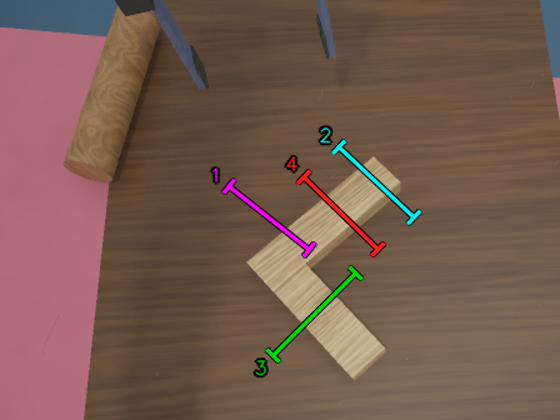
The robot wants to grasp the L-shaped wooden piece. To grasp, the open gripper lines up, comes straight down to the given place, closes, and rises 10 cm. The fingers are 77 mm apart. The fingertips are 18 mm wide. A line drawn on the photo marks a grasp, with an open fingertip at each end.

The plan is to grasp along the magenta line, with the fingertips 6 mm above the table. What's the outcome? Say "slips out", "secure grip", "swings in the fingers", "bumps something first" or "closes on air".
bumps something first
